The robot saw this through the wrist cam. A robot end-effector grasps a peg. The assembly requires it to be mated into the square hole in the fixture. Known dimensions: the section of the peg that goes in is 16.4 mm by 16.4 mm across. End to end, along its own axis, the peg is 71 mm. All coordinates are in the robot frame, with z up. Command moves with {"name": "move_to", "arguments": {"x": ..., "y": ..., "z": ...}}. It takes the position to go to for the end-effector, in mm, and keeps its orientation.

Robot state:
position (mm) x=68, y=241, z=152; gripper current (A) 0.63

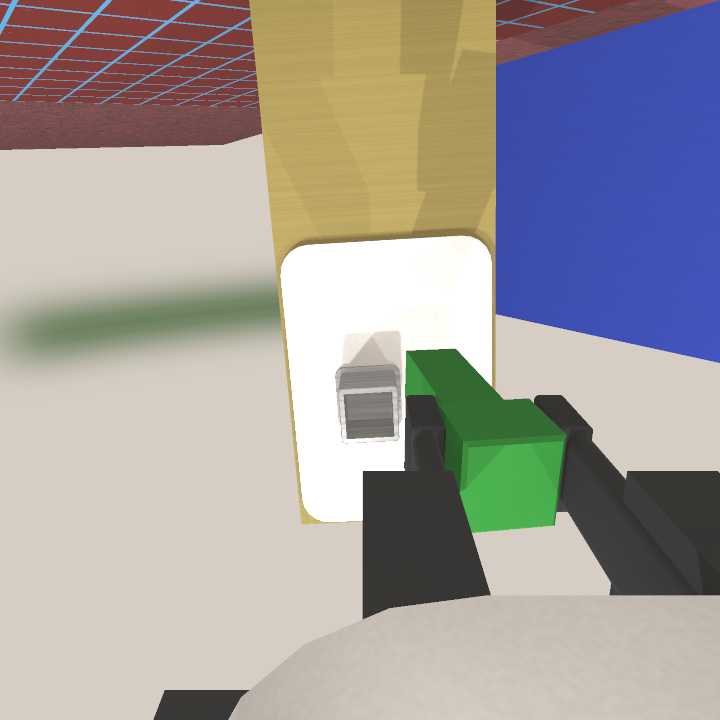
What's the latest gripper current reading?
0.63 A
